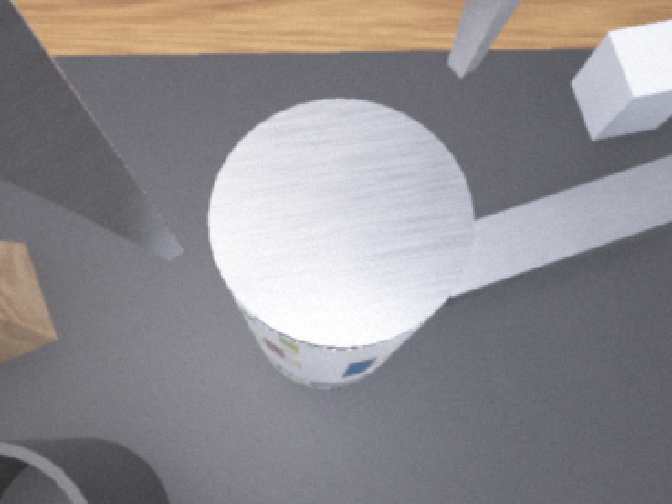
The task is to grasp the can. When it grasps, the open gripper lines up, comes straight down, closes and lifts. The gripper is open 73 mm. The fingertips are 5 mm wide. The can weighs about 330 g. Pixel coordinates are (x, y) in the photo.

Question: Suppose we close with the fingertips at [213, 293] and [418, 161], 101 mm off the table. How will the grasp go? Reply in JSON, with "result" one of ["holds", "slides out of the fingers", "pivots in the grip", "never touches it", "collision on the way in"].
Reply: {"result": "holds"}
